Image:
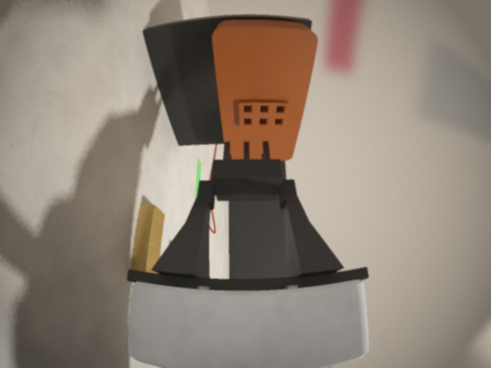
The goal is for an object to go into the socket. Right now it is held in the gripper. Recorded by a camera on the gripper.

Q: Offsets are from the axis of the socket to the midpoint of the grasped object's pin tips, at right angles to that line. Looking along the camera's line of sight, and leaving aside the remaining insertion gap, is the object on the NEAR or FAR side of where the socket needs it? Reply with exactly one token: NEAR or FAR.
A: FAR
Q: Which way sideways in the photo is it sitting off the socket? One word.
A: left
